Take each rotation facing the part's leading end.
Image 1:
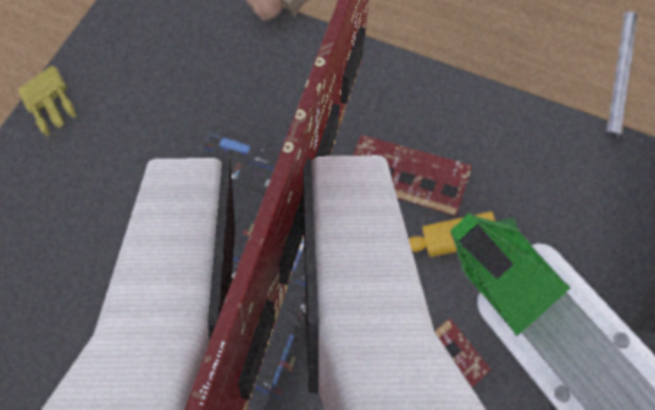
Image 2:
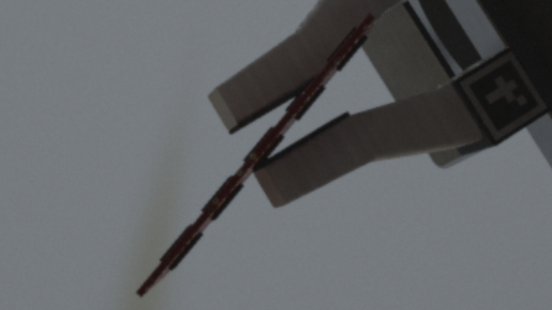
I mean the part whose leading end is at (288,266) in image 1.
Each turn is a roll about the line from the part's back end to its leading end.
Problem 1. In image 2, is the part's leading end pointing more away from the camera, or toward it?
Toward

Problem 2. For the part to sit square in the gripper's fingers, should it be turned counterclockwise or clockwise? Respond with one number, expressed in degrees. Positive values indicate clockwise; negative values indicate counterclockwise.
+19

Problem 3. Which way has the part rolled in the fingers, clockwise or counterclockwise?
Counterclockwise
